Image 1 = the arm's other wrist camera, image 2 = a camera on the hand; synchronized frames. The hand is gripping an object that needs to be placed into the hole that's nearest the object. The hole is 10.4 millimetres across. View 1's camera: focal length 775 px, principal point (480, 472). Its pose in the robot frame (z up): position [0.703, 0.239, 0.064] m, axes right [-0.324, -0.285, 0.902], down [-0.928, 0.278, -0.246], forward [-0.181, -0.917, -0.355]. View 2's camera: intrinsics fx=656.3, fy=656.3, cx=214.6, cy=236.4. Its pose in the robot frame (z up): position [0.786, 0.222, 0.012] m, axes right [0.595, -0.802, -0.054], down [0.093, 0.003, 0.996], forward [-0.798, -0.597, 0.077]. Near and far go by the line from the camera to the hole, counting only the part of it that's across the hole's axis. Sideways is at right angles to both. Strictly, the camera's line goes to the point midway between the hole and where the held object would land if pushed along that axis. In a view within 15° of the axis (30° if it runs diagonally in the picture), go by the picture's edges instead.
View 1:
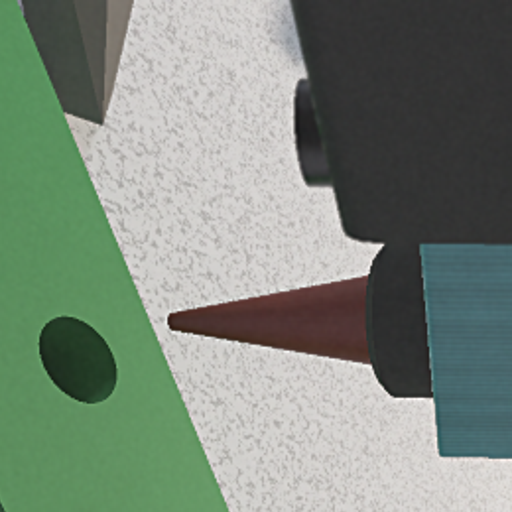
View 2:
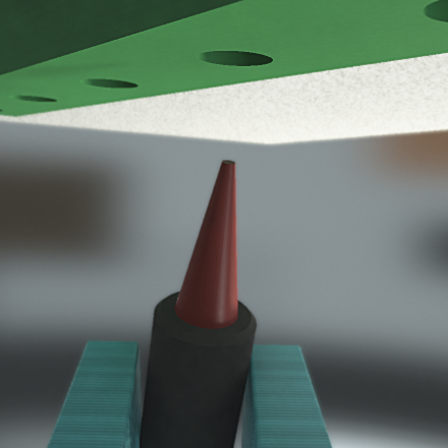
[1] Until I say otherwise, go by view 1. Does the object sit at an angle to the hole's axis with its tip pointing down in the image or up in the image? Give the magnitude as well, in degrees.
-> Up, 19 deg
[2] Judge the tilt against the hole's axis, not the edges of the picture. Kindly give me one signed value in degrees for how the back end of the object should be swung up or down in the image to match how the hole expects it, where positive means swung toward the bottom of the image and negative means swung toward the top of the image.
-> -19°
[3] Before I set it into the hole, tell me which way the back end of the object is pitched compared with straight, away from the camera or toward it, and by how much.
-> Away from the camera by 5°
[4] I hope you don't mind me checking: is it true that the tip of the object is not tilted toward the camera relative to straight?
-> No
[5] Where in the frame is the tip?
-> (172, 321)
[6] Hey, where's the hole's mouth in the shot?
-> (80, 360)
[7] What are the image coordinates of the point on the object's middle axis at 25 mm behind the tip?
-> (395, 320)
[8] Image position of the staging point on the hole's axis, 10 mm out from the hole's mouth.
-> (145, 333)
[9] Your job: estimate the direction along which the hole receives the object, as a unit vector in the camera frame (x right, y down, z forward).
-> [-0.90, 0.25, 0.35]
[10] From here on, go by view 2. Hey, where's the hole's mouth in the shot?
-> (234, 58)
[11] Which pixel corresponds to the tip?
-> (228, 161)
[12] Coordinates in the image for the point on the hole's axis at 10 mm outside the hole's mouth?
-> (230, 132)
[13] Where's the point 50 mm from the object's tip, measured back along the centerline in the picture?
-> (186, 444)
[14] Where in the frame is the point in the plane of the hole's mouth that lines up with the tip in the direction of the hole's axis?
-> (234, 58)
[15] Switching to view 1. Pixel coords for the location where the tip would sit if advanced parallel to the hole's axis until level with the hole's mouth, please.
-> (79, 360)
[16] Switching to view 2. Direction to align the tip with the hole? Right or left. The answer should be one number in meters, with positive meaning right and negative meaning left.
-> 0.000
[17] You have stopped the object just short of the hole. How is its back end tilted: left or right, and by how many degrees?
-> Left, 5°
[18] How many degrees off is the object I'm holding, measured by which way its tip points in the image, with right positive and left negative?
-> 5°
